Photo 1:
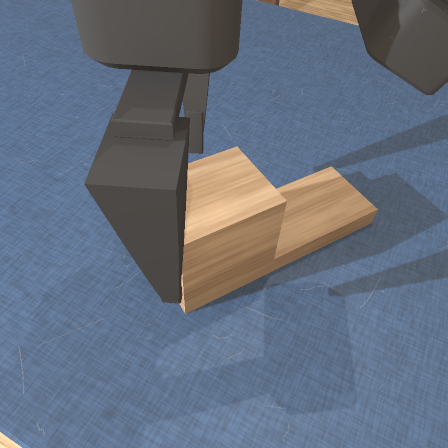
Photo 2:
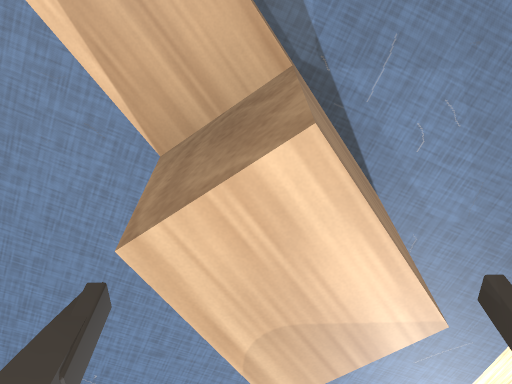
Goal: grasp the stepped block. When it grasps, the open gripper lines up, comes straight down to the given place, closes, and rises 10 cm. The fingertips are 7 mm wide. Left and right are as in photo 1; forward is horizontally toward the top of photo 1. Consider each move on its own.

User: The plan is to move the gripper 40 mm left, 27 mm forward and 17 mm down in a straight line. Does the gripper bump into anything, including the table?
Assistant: No

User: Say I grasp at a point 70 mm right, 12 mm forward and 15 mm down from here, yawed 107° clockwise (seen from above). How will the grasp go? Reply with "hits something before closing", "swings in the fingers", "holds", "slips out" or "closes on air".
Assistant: hits something before closing

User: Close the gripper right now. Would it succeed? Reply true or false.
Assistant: true

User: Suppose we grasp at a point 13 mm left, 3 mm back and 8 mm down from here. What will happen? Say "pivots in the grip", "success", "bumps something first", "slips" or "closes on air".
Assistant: slips

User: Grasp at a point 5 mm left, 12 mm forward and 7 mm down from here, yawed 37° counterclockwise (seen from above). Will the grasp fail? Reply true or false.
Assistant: false

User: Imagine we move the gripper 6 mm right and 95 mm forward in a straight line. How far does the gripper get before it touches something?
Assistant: About 16 mm

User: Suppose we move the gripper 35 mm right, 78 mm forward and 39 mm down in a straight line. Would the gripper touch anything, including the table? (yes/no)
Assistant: yes

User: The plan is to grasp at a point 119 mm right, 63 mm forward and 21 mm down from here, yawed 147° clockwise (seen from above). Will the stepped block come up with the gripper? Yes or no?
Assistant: No

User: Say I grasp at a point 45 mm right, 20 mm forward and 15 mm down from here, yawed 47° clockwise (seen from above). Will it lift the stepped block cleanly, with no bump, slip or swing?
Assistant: No.
